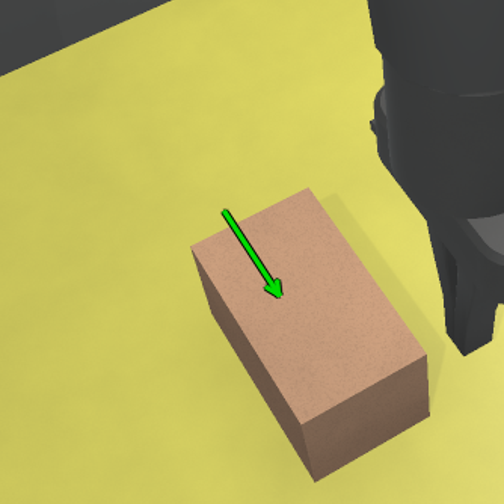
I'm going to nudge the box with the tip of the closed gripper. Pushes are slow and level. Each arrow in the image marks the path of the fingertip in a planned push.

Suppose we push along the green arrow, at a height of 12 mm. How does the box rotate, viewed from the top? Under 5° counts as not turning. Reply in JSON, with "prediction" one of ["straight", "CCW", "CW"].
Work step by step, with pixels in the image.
The push goes from (224, 212) to (278, 294).
In the image, it goes mostly down.
The center of mass is at (311, 332). Projected to the push's height, it's at (315, 351).
The push's line passes through the center of mass.
Pushing down, through the center of mass, slides it with almost no turn.
Answer: {"prediction": "straight"}
